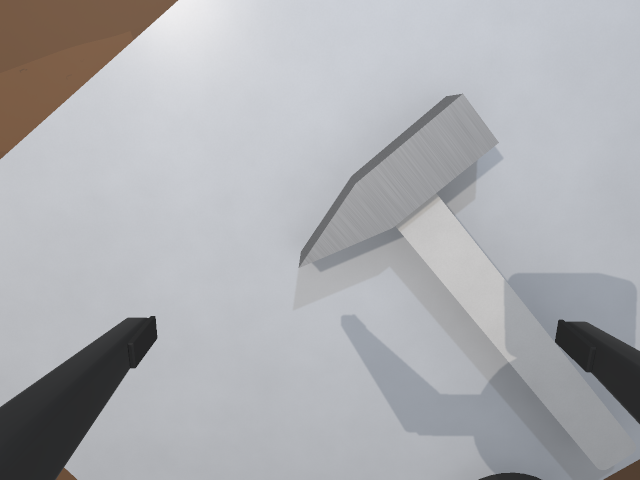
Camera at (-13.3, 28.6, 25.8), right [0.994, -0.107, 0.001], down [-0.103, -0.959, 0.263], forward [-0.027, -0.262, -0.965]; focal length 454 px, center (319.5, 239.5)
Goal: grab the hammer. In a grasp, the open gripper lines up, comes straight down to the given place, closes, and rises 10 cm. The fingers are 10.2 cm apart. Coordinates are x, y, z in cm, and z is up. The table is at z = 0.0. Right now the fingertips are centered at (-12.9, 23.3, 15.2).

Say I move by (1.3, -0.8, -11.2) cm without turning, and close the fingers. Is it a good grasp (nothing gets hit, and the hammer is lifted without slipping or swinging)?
No.

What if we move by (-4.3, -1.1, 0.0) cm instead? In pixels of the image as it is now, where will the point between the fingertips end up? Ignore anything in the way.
(199, 380)

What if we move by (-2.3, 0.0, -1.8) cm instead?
(274, 308)
